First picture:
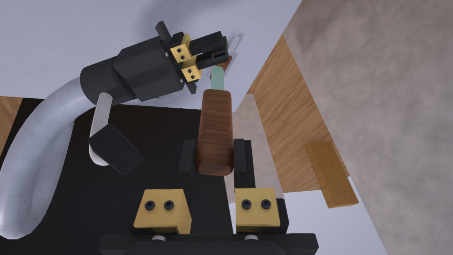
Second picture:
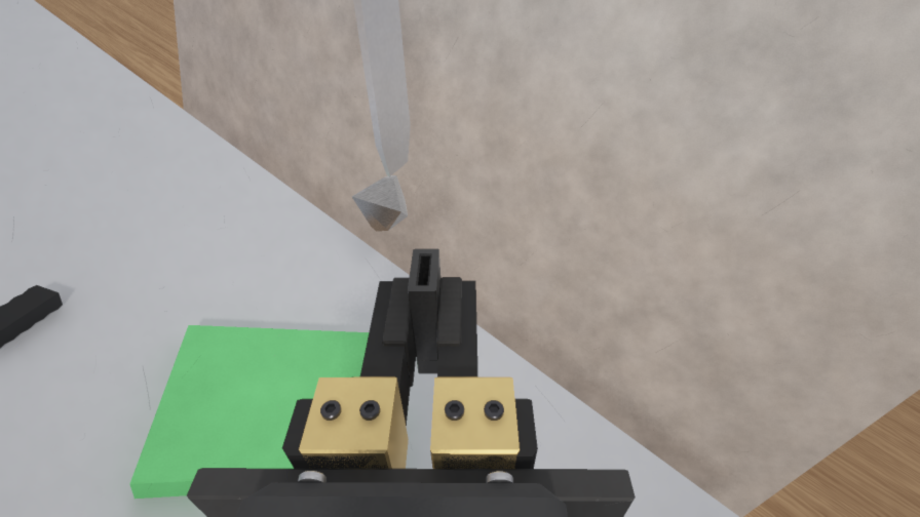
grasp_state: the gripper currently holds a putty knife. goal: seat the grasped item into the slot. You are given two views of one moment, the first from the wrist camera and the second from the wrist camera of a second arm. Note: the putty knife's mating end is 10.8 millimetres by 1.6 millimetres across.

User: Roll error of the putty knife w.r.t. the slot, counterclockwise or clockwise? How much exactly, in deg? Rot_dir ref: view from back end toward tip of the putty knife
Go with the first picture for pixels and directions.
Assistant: Clockwise, 26°

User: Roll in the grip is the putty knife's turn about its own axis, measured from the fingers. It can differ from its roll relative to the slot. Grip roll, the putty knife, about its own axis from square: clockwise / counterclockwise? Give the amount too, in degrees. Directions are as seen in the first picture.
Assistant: Clockwise, 10°

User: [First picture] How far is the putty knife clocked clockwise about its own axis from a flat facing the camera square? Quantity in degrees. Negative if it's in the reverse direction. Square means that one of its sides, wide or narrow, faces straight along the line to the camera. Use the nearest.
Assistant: 4

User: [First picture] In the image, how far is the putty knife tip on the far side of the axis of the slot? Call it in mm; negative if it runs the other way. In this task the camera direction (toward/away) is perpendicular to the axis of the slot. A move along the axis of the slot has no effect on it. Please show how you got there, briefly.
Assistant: The first picture: tip at [218, 66], slot at [219, 55]
The second picture: tip at [397, 168], slot at [424, 268]
Let g be the gap along the axis, d the offset away from the first picture's camera, and s the offset to the right in the first picture
s ≈ -1.1 mm
In the first picture it looks 10.0 mm out along the axis: 0.45 g + 0.89 d = 10.0
In the second picture it looks 22.5 mm out along the axis: 0.74 g - 0.32 d + 0.58 s = 22.5
Solving: g = 29.6 mm, d = -3.8 mm
Answer: -3.8

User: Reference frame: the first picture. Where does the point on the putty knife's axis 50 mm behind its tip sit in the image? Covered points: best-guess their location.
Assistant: [216, 99]

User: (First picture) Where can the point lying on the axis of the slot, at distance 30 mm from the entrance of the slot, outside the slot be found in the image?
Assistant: [219, 70]

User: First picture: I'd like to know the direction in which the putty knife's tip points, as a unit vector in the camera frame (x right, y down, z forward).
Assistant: [-0.01, -0.70, 0.71]

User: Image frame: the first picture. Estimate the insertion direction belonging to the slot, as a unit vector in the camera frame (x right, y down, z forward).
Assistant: [-0.01, -0.70, 0.71]

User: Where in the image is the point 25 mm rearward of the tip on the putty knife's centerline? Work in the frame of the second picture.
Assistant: [382, 48]

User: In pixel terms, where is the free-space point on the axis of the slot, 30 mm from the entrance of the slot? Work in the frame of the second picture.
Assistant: [414, 167]

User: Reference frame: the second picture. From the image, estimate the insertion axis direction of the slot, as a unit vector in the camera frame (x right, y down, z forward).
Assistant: [0.02, 0.76, 0.65]

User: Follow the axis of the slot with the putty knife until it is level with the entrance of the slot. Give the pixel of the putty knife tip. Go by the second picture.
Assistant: [409, 268]

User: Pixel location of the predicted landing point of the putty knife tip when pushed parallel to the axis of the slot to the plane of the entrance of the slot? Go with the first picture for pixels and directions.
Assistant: [218, 51]
